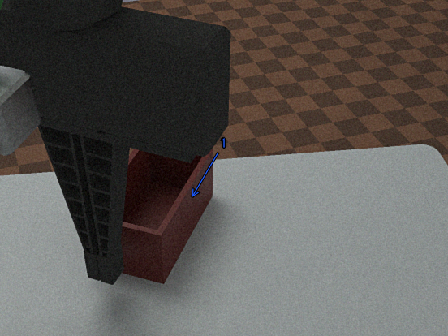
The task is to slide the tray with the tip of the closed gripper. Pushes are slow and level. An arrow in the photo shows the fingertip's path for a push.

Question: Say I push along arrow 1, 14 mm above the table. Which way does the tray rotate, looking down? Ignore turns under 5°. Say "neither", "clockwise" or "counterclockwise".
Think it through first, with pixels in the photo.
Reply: The push goes from [217, 153] to [192, 196].
In the photo, it goes mostly down.
The center of mass is at [154, 209].
The push's line passes right of the center of mass.
Pushing down, right of the center of mass, turns it clockwise.
Answer: clockwise
